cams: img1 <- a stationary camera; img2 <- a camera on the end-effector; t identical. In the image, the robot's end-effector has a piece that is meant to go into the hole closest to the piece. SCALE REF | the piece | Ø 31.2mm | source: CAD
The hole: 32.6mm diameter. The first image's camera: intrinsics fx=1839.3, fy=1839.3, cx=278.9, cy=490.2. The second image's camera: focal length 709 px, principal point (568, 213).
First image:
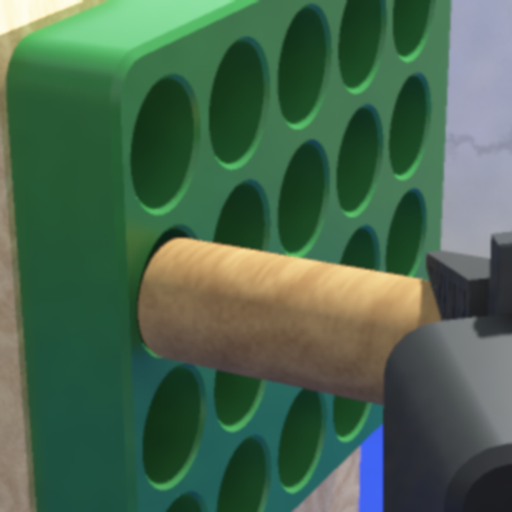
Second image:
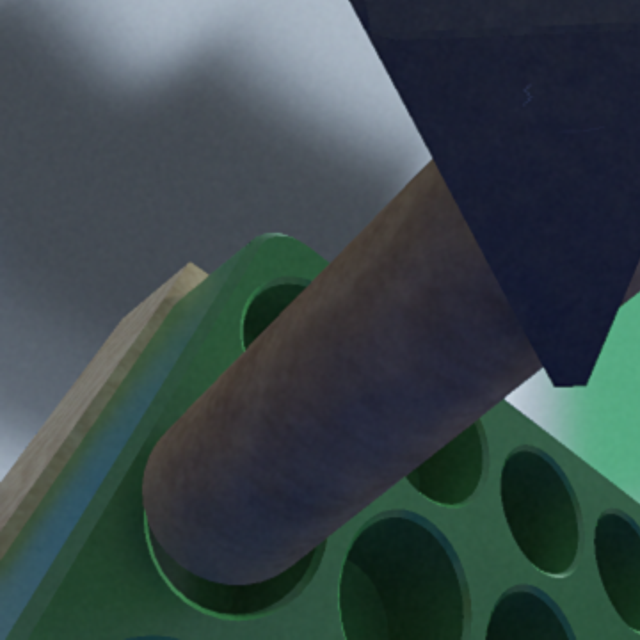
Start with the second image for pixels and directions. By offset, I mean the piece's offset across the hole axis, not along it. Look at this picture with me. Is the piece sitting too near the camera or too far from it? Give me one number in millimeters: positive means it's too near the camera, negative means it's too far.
+2.2 mm
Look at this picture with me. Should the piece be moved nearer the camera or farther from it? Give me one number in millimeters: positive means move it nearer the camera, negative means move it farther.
-2.2 mm
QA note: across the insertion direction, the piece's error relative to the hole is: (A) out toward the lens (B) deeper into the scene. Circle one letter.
A
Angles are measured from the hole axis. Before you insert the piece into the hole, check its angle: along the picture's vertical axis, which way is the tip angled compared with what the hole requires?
Down
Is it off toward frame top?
Yes
